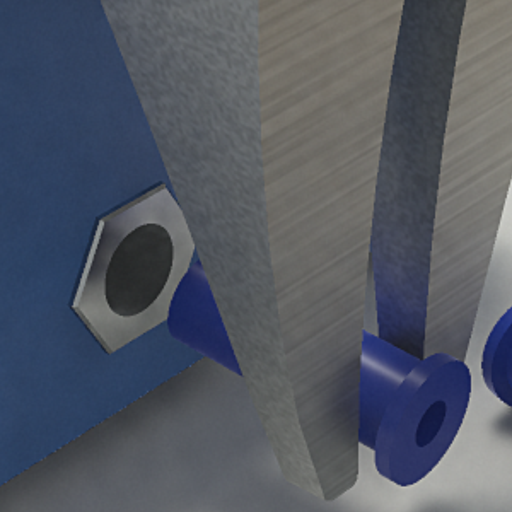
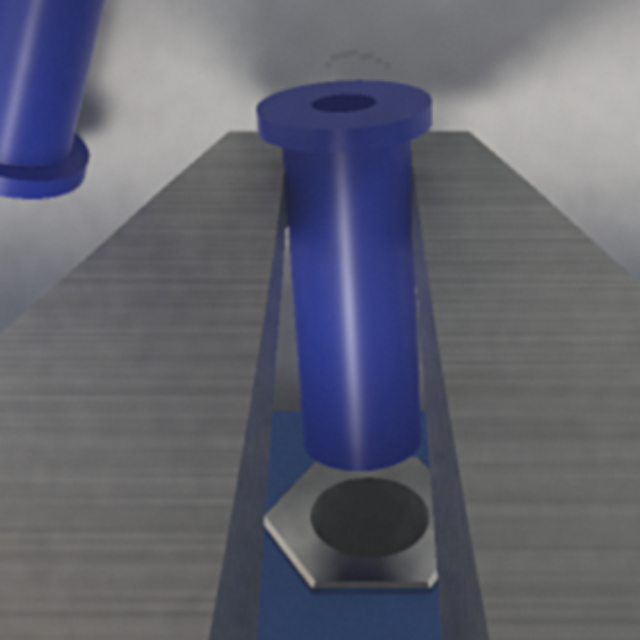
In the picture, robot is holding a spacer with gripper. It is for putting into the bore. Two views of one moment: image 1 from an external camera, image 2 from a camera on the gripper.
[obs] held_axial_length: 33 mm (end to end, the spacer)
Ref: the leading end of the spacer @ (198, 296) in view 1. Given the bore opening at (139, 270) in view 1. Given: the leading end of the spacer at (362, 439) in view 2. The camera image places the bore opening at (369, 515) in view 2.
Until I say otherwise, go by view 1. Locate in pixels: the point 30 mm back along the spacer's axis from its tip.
(407, 411)
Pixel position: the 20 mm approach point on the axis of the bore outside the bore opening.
(266, 329)
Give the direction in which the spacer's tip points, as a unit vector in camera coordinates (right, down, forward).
[-0.75, -0.37, 0.55]
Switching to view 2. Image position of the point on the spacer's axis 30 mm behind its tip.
(345, 137)
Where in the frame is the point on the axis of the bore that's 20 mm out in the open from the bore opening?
(371, 343)
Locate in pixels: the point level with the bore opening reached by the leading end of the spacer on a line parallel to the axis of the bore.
(362, 512)
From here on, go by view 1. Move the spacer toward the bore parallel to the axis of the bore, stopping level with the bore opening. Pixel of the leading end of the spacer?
(143, 271)
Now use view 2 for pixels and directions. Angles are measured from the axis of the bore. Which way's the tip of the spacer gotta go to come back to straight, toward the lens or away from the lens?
Away
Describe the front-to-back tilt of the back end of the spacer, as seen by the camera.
Leaning away from the camera
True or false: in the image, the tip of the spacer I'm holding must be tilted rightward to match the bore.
False
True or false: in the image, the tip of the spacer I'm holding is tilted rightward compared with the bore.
True
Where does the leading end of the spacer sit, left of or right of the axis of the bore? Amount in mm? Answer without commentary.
Left, 1 mm
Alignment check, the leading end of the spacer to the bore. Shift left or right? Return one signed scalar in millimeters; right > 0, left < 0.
1
